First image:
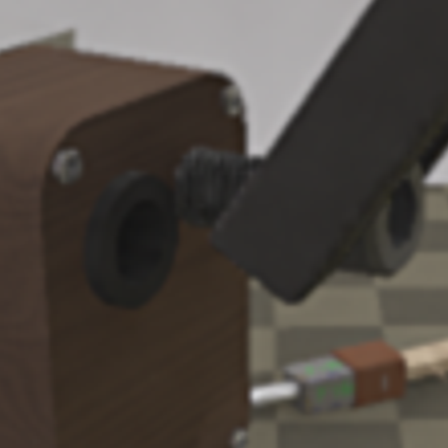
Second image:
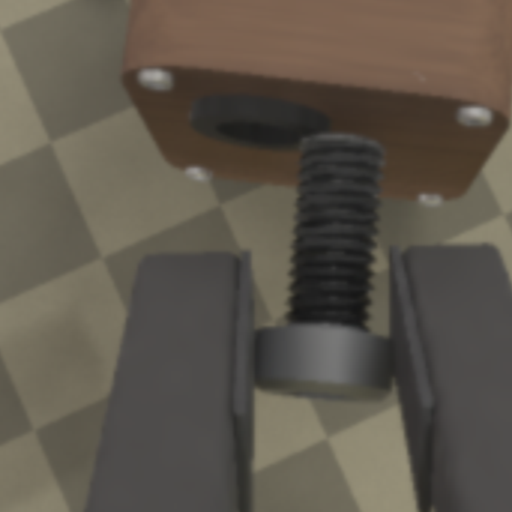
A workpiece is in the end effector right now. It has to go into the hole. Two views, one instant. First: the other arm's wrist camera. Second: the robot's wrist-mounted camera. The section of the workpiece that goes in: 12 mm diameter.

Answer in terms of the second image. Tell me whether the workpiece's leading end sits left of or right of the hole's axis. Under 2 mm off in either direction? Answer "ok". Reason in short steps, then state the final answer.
Leading end at (343, 145), hole at (259, 133)
Gap along the axis ≈ 1.5 mm
Pushed straight in, it lands at (344, 134)
Its miss has a component of 84.3 px right
Scale that way ≈ 7.28 px/mm
Offset = 84.3 / 7.28 = 11.6 mm
Final answer: right
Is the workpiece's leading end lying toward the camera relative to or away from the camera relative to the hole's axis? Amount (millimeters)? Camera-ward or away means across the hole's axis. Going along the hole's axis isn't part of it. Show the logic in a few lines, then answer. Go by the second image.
The second image: leading end at (343, 145), hole at (259, 133)
The first image: leading end at (194, 187), hole at (141, 242)
Let g be the gap along the axis, d the offset away from the second image's camera, and s the offset to the right in the second image
s ≈ 11.6 mm
In the second image it looks 0.0 mm out along the axis: 0.97 g + 0.23 d - 0.01 s = 0.0
In the first image it looks -9.6 mm across the axis (down is positive): 0.93 d - 0.37 s = -9.6
Solving: g = 1.5 mm, d = -5.7 mm
Final answer: toward, 5.7 mm
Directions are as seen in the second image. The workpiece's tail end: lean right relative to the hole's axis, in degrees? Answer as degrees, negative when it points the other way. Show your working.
Leading end at (343, 145)
30 mm back along its center line: (323, 365)
If it were straight, that would be at (318, 365)
The difference has a component of 4.4 px right
At about 7.57 px/mm, that's 4.4 / 7.57 = 0.6 mm
Its tail end leans asin(0.6 / 30) = 1° that way, so its leading end points left
Final answer: +1
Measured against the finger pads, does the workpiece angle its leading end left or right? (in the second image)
right
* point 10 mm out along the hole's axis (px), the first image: (199, 254)
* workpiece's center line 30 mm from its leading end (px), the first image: (376, 210)
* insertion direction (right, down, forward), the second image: [0.11, -0.99, 0.12]
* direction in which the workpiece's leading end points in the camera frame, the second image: [0.08, -0.98, 0.16]
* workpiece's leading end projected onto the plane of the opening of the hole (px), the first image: (186, 185)
